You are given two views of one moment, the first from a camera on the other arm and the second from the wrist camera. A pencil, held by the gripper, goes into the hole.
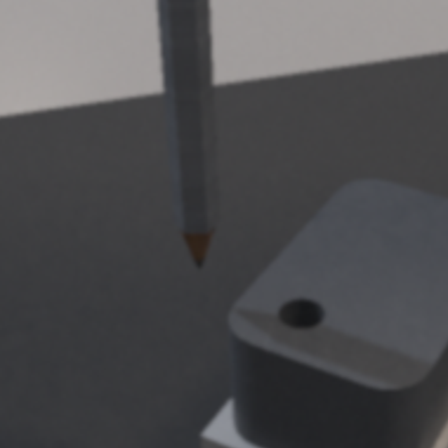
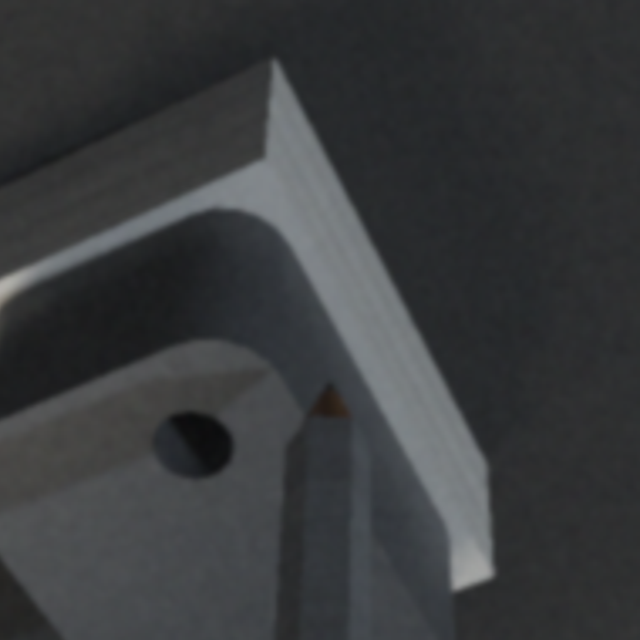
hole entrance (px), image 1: (301, 313)
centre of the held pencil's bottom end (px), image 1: (199, 267)
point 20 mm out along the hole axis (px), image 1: (302, 226)
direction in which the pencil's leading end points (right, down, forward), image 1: [-0.05, 0.80, 0.60]
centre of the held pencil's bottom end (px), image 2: (330, 386)
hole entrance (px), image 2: (193, 445)
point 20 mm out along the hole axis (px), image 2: (179, 564)
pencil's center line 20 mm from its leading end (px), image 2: (326, 510)
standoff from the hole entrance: 7.3 mm
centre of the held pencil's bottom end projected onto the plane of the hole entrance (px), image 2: (331, 345)
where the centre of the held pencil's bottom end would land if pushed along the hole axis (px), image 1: (201, 297)

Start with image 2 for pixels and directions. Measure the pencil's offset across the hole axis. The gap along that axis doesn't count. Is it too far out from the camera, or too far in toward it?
Too far in toward the camera, 13.8 mm.

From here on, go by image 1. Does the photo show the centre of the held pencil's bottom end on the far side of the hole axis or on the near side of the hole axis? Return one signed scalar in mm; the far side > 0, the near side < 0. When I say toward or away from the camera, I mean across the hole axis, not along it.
5.6
